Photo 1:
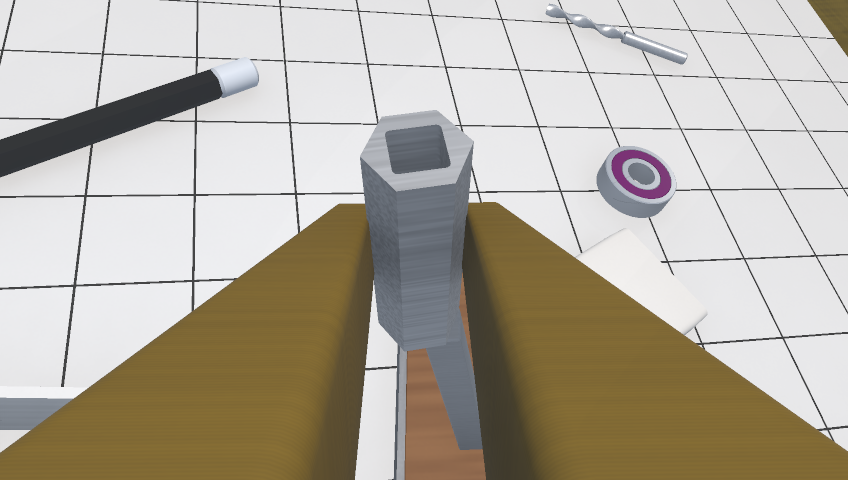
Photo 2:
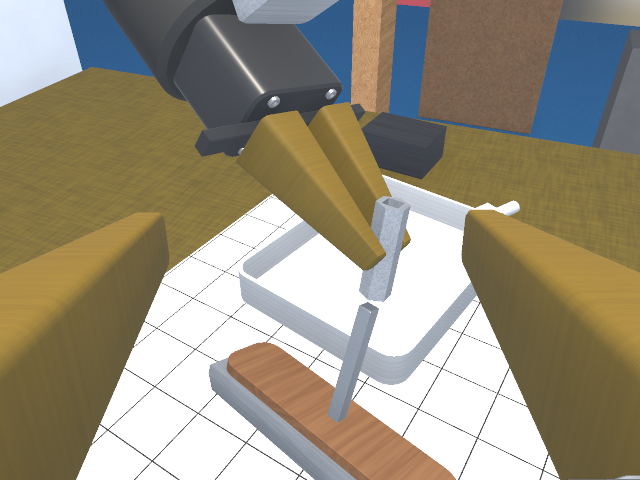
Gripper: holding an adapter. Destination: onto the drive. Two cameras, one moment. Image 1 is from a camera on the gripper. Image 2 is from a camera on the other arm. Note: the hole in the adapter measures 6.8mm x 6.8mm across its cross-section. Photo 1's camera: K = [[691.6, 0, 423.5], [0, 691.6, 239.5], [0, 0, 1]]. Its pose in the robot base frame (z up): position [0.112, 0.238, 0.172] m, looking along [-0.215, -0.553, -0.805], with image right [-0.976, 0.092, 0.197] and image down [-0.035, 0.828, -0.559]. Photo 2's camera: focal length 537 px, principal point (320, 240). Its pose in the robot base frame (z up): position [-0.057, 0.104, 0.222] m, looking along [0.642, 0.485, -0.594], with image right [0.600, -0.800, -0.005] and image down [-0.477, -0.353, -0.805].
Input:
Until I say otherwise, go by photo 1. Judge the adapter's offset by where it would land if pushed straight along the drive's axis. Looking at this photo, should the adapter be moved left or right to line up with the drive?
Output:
It should be moved right.
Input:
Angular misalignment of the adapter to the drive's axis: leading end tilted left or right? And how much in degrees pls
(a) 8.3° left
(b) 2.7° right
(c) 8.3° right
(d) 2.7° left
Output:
a
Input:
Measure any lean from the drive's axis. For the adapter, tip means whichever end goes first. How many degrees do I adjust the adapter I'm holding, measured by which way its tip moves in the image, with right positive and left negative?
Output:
8.3°
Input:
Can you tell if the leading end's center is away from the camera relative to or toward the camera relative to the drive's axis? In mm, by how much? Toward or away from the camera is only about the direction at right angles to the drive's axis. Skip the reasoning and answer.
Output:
0 mm
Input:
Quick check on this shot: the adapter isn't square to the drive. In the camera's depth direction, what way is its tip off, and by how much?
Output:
Away from the camera, 2.5°
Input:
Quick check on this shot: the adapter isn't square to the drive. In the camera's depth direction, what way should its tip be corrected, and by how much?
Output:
Toward the camera, 2.5°
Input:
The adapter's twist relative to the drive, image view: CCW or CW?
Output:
CCW
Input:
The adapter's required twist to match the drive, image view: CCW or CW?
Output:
CW
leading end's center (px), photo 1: (418, 317)
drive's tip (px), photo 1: (441, 324)
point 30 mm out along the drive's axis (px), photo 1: (413, 220)
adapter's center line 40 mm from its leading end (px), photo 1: (417, 154)
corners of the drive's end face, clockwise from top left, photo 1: (423, 309), (459, 306), (460, 340), (422, 342)
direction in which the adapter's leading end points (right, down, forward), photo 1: [0.00, 0.57, 0.82]
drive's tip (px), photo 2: (369, 306)
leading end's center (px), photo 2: (374, 293)
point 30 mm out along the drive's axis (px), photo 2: (389, 240)
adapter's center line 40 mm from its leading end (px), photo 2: (392, 205)
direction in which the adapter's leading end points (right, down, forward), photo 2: [-0.12, 0.88, 0.46]
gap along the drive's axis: 5 mm
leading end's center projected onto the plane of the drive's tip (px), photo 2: (371, 303)
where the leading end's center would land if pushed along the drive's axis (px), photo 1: (423, 330)
